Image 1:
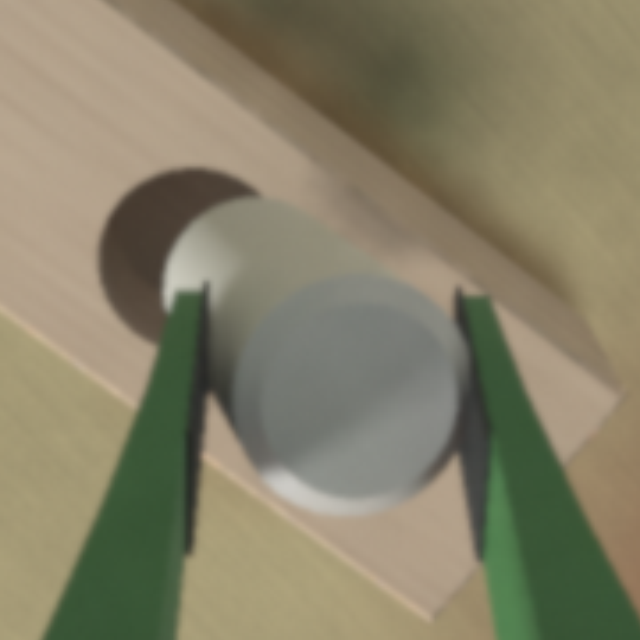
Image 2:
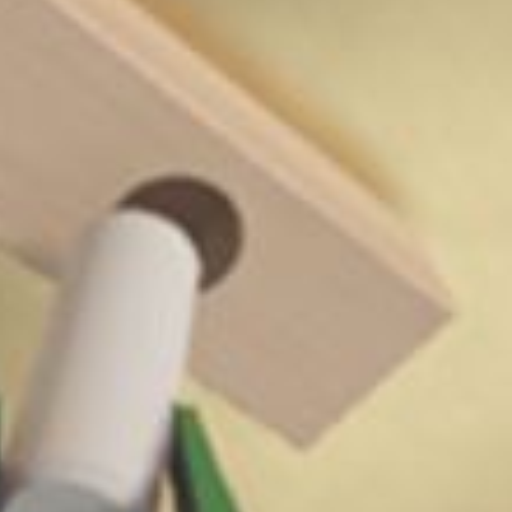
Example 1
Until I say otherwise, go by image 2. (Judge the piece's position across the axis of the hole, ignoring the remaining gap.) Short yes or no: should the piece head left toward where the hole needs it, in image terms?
No
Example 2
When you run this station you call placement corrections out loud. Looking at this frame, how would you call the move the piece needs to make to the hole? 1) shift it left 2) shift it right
2
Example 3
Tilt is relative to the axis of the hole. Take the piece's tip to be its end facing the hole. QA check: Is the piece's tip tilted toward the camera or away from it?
The tip is tilted 5° toward the camera.
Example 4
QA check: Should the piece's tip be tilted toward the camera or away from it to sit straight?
The tip should be tilted 5° away from the camera.
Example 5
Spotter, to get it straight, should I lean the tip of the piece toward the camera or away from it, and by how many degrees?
Away from the camera, 5°
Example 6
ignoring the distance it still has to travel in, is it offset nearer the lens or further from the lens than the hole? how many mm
nearer the lens, 1.5 mm
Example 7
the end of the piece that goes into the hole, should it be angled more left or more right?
left
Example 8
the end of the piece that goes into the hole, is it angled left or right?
right
